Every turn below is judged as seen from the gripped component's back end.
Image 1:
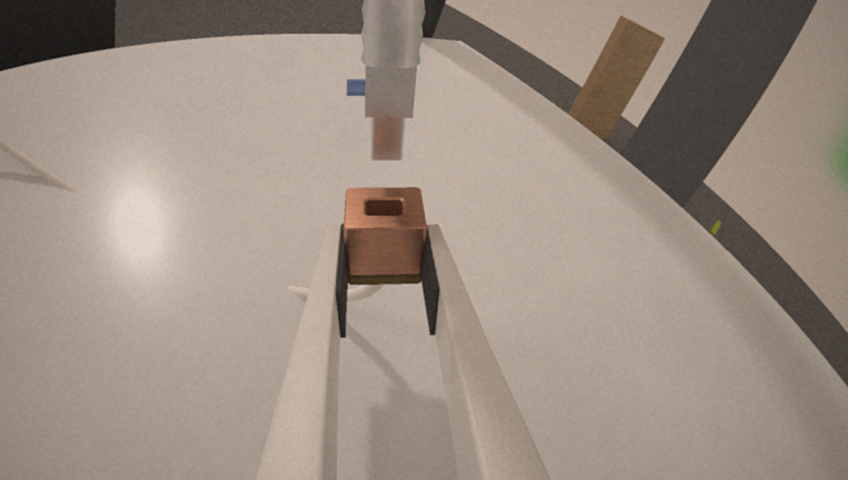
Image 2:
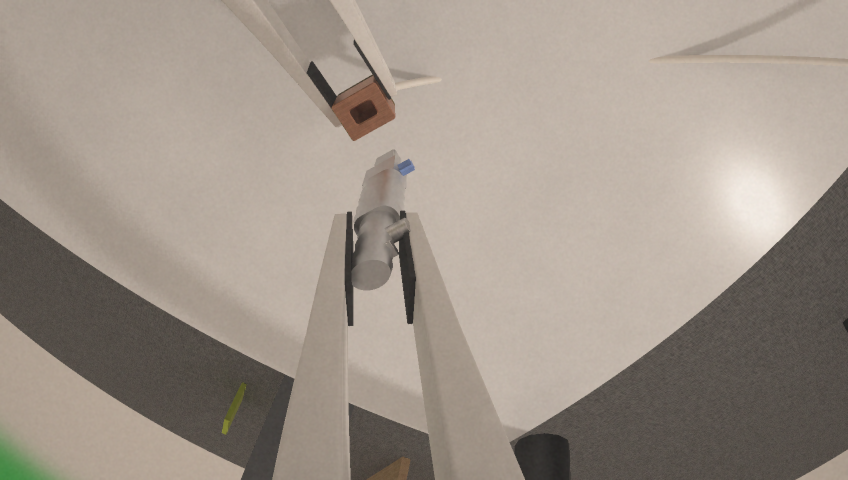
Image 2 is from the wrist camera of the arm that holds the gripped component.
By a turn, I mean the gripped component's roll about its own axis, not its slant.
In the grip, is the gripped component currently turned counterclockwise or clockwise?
Counterclockwise
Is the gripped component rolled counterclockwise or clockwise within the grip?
Counterclockwise
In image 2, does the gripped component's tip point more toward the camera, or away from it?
Away
